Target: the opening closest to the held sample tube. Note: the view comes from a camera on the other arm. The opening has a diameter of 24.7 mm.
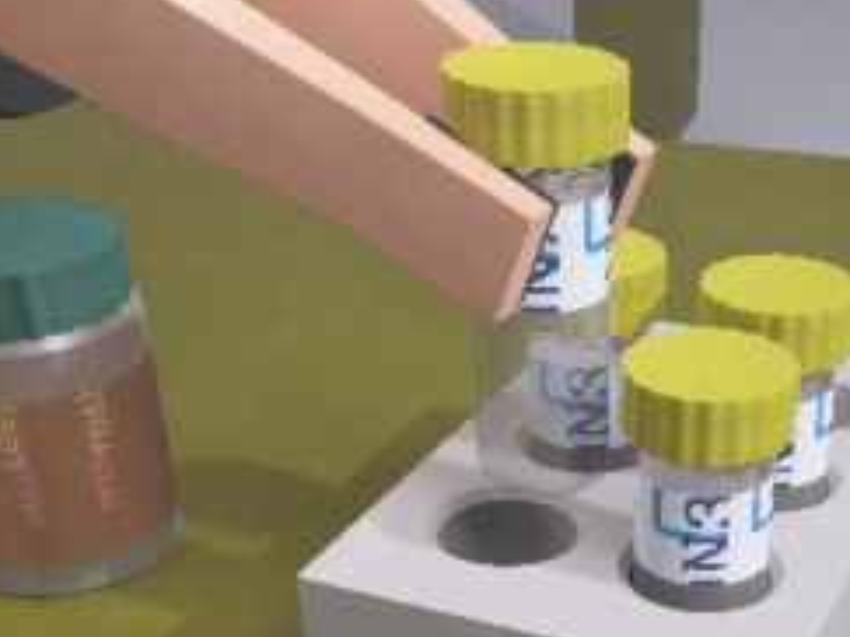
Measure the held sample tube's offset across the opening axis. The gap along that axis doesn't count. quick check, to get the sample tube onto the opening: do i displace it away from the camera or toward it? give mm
toward the camera, 2.0 mm
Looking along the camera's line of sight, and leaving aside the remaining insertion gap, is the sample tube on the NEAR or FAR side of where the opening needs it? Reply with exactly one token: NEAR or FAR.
FAR
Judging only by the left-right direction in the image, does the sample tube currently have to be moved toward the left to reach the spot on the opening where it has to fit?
Yes
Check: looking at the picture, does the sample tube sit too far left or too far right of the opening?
Too far right
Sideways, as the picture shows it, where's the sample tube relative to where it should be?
Too far right
